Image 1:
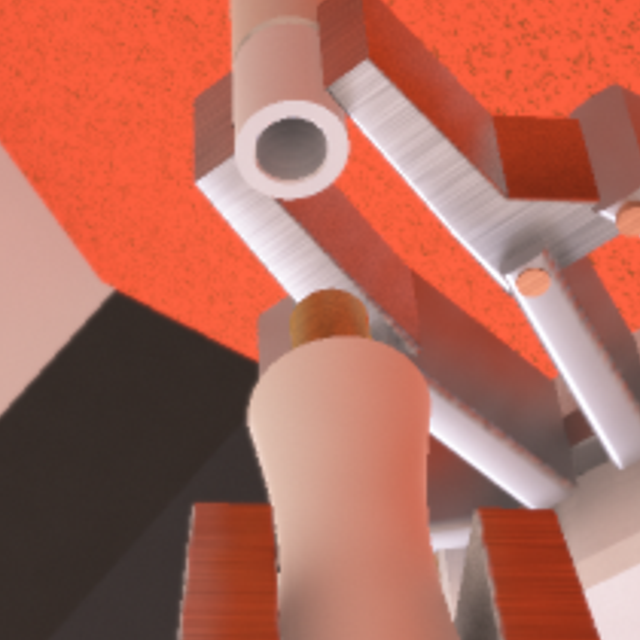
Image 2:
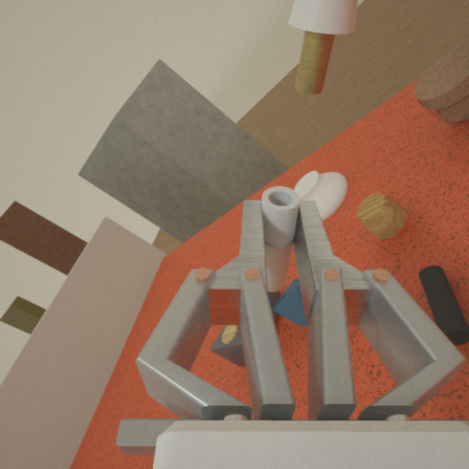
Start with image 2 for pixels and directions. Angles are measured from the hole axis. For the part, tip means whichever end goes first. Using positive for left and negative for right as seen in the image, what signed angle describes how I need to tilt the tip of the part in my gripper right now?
-3°
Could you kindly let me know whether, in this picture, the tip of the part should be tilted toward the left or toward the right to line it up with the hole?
The tip should be tilted toward the right.
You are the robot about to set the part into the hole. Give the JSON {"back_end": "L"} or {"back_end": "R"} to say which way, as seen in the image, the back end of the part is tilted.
{"back_end": "R"}
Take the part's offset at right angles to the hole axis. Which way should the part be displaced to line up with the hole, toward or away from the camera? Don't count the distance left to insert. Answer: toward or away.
toward
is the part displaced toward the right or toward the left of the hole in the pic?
toward the right
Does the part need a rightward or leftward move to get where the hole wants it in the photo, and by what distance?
Leftward, 4.3 mm
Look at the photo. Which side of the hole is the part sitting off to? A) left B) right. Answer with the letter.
B
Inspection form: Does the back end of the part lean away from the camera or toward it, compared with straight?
The back end leans 5° away from the camera.
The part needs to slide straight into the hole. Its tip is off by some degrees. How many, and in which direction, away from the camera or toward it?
5 degrees, toward the camera.
